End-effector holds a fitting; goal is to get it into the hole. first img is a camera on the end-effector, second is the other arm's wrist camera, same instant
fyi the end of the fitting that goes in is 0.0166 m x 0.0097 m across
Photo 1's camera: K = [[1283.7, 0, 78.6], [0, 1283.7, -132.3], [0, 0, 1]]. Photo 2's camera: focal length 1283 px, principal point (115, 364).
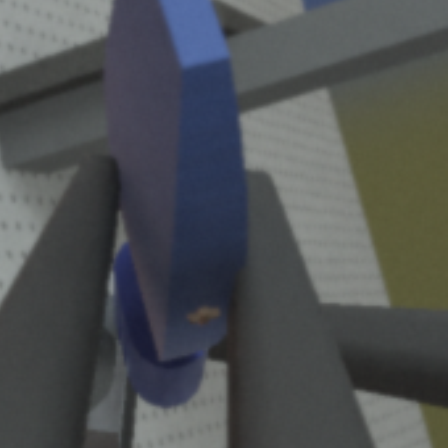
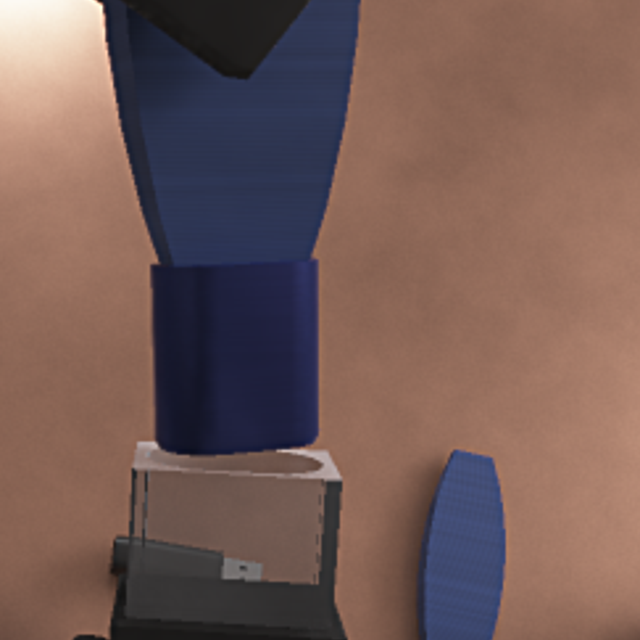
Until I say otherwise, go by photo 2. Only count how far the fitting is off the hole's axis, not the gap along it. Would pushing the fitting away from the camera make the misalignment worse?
No

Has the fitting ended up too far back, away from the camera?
No

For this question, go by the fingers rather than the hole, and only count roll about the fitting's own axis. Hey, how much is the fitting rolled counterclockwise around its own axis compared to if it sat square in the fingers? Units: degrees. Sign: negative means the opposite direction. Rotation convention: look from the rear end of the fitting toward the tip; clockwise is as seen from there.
20

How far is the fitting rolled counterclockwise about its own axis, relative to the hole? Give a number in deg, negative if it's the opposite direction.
20

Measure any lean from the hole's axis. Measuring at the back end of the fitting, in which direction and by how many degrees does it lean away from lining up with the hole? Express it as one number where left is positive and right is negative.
+4°
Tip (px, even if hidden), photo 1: (158, 343)
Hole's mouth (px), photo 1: (72, 343)
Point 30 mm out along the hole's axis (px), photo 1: (66, 245)
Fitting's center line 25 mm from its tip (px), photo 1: (163, 276)
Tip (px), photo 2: (237, 443)
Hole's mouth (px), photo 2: (234, 459)
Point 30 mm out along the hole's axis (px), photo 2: (250, 176)
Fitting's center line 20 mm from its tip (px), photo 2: (234, 238)
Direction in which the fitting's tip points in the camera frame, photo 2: [0.03, 0.99, 0.14]
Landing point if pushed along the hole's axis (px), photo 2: (235, 483)
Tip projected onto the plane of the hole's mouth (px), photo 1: (157, 355)

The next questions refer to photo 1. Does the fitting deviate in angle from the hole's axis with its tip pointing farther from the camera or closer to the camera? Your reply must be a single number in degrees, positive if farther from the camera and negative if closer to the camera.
4

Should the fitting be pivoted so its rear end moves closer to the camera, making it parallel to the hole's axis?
No
